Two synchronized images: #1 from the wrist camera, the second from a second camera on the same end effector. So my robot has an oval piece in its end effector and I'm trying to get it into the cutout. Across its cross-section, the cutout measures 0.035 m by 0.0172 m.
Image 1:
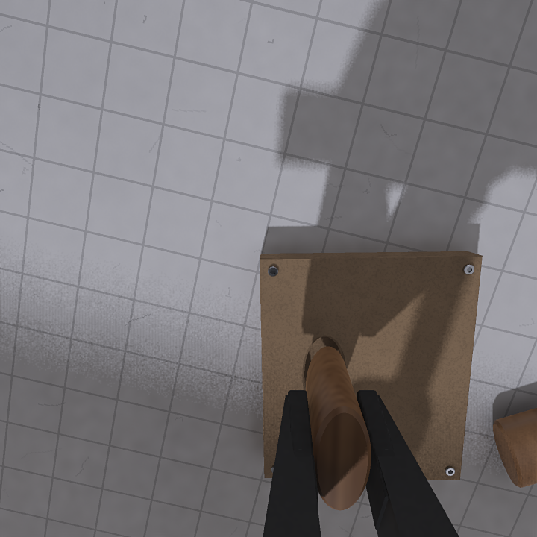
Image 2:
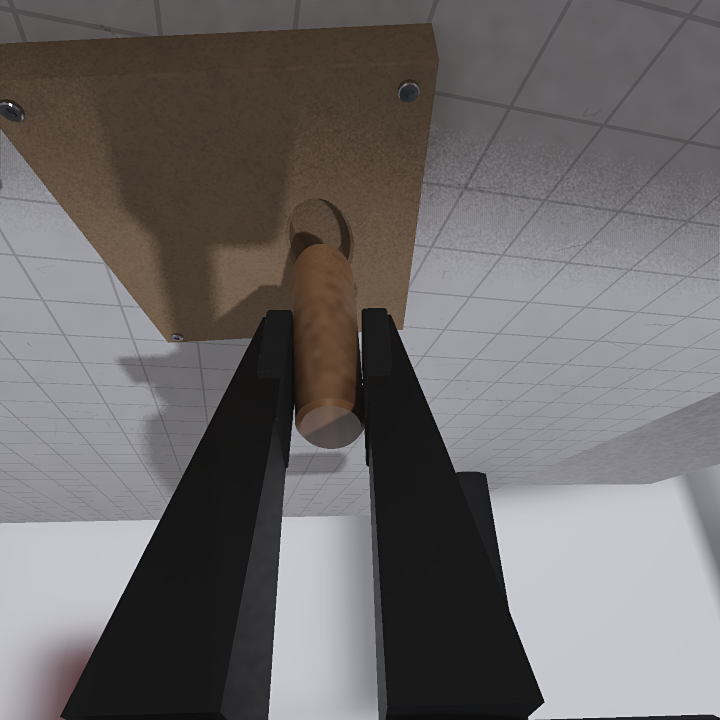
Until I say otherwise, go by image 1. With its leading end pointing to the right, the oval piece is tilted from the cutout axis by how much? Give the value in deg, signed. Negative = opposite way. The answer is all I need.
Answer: 1

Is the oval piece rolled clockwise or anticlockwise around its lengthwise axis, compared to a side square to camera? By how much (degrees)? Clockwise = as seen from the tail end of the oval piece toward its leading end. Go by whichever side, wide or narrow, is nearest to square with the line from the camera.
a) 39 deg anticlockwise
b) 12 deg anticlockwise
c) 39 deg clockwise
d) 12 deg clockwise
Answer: d

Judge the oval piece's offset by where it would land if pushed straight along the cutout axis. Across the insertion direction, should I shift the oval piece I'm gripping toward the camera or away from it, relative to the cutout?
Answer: I should shift it away from the camera.

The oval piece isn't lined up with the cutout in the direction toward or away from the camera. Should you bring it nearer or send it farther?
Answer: Farther

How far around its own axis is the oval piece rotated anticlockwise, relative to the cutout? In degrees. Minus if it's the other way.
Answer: -1
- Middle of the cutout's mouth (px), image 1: [324, 375]
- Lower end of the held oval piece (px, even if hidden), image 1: [326, 385]
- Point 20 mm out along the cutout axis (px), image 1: [330, 400]
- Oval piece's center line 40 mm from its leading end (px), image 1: [340, 455]
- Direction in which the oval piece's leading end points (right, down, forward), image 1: [0.05, -0.20, 0.98]
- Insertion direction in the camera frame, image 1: [0.03, -0.20, 0.98]
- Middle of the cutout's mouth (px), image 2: [320, 245]
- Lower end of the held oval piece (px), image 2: [323, 281]
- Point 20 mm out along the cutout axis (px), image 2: [322, 305]
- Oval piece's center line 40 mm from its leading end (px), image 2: [330, 417]
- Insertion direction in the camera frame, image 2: [-0.06, -0.90, 0.44]
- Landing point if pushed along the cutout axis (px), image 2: [322, 249]
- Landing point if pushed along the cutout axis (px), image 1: [323, 372]

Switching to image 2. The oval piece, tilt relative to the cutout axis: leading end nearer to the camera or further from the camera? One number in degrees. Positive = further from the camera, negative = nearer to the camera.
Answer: 0
